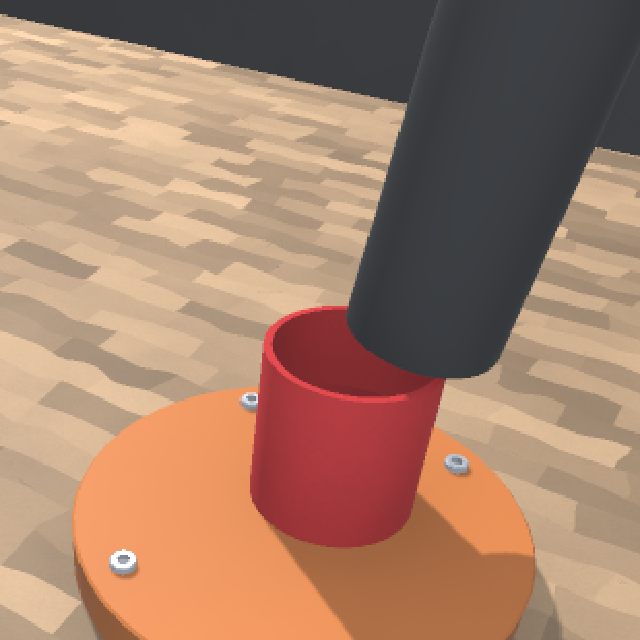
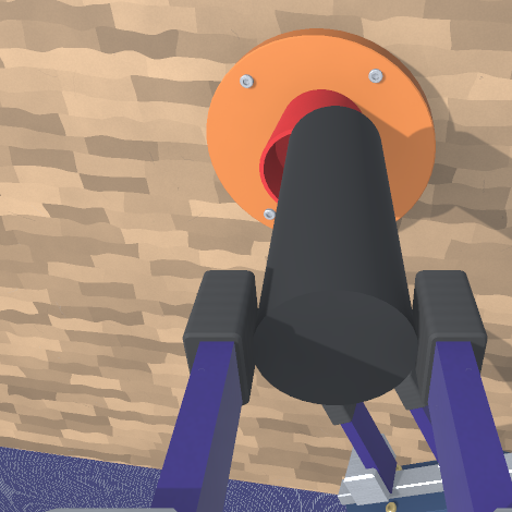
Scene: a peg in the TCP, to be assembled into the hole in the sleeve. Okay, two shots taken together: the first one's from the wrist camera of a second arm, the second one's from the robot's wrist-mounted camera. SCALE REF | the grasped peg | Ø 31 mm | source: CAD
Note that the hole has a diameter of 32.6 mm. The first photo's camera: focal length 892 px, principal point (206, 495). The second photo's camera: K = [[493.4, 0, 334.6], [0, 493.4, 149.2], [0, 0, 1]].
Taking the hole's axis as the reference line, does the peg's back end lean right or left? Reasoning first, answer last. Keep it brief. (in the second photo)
Leading end at (335, 149)
50 mm back along its center line: (335, 246)
If it were straight, that would be at (311, 243)
The difference has a component of 23.7 px right
At about 4.14 px/mm, that's 23.7 / 4.14 = 5.7 mm
Its back end leans asin(5.7 / 50) = 7° that way, so its leading end points left
=> right
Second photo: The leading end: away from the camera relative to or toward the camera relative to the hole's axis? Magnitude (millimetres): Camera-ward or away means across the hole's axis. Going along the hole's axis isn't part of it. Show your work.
The second photo: leading end at (335, 149), hole at (309, 173)
The first photo: leading end at (423, 330), hole at (355, 350)
Let g be the gap along the axis, d the offset away from the second photo's camera, and s the offset to the right in the second photo
s ≈ 6.0 mm
In the second photo it looks -10.4 mm out along the axis: 0.53 g + 0.85 d - 0.03 s = -10.4
In the first photo it looks 5.7 mm out along the axis: 0.87 g - 0.42 d - 0.27 s = 5.7
Solving: g = 2.0 mm, d = -13.3 mm
=> toward, 13.3 mm
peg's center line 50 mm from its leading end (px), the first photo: (521, 65)
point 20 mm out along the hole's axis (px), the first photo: (373, 253)
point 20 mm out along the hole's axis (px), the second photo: (299, 206)
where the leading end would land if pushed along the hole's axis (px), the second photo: (335, 146)
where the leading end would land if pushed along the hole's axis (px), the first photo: (421, 339)
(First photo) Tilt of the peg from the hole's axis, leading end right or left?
left
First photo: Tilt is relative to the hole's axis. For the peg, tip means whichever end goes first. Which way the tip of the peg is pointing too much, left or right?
It points too much to the left.
